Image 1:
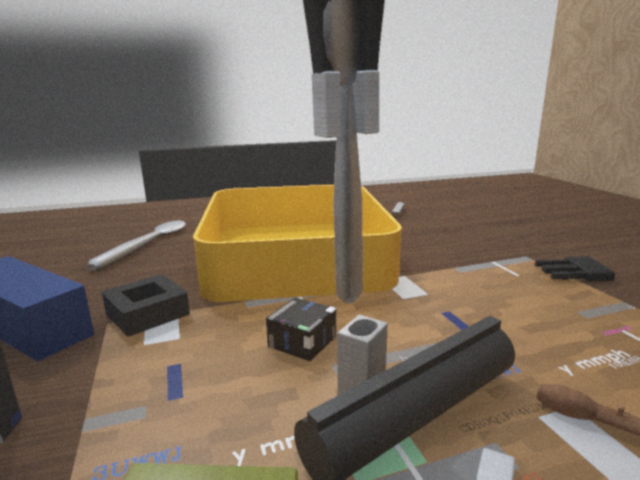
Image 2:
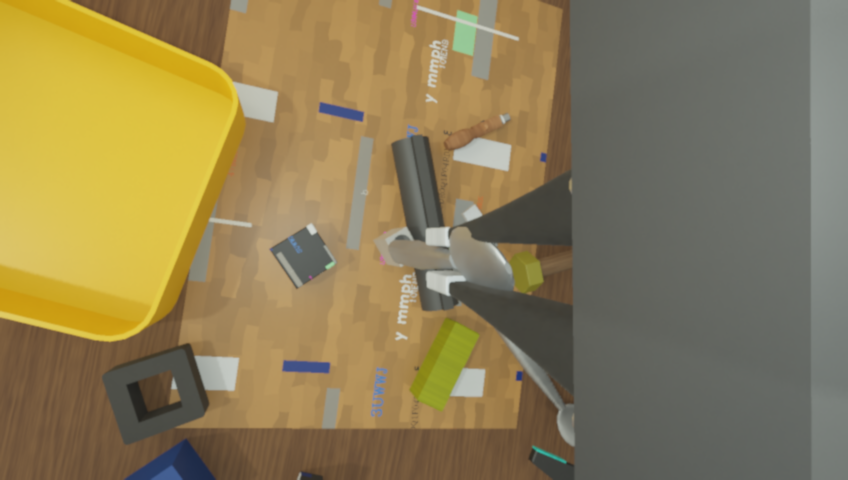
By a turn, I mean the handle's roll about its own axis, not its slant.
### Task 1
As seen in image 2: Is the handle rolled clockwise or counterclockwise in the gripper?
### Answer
Counterclockwise
